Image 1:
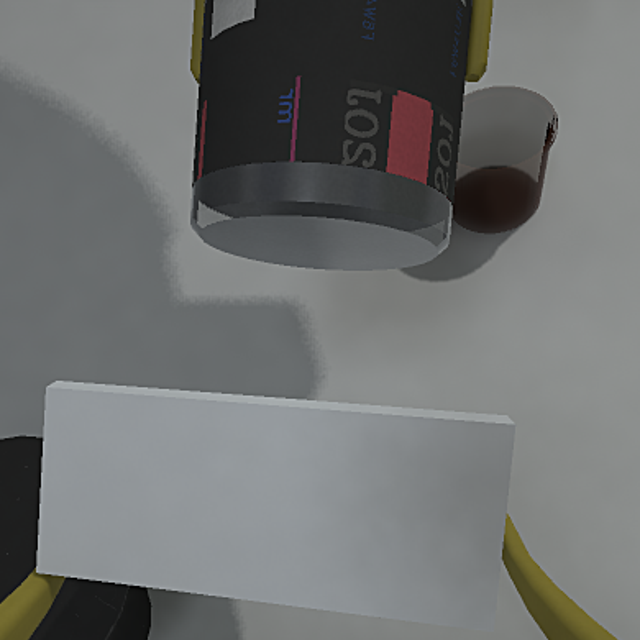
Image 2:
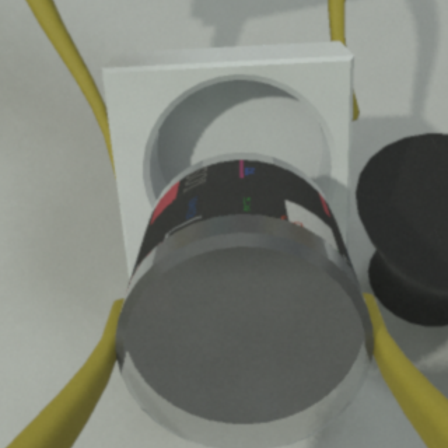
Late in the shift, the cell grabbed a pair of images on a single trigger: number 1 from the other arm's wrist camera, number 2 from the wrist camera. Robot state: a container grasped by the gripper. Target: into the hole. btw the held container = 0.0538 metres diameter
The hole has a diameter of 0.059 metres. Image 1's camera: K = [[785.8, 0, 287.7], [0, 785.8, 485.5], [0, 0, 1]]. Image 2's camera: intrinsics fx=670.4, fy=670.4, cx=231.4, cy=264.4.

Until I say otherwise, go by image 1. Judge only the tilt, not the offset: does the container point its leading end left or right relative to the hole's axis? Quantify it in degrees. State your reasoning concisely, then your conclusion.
Leading end at (318, 246)
30 mm back along its center line: (330, 98)
If it were straight, that would be at (330, 98)
The difference has a component of 0.0 px left
At about 4.85 px/mm, that's 0.0 / 4.85 = 0.0 mm
Its tail end leans asin(0.0 / 30) = 0° that way
So: 0 degrees
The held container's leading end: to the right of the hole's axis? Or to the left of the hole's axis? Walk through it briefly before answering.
Leading end at (318, 246), hole at (295, 402)
Gap along the axis ≈ 32.9 mm
Pushed straight in, it lands at (305, 403)
Its miss has a component of 9.9 px right
Scale that way ≈ 4.81 px/mm
Offset = 9.9 / 4.81 = 2.1 mm
So: right
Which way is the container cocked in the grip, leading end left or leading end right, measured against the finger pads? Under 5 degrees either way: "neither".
neither
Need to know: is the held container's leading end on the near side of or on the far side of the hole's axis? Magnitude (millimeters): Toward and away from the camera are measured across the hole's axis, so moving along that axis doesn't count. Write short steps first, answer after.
Image 1: leading end at (318, 246), hole at (295, 402)
Image 2: leading end at (241, 242), hole at (240, 174)
Let g be the gap along the axis, d the offset away from image 1's camera, and s the offset to the right in image 1
s ≈ 2.1 mm
In image 1 it looks 32.7 mm out along the axis: 1.0 g - 0.02 d = 32.7
In image 2 it looks 19.1 mm out along the axis: 0.31 g + 0.93 d + 0.2 s = 19.1
Solving: g = 32.9 mm, d = 9.1 mm
So: far side, 9.1 mm
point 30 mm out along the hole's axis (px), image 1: (307, 250)
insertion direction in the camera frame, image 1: [-0.08, 0.99, 0.09]
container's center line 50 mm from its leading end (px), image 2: (244, 335)
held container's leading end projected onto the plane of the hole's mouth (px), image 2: (240, 201)
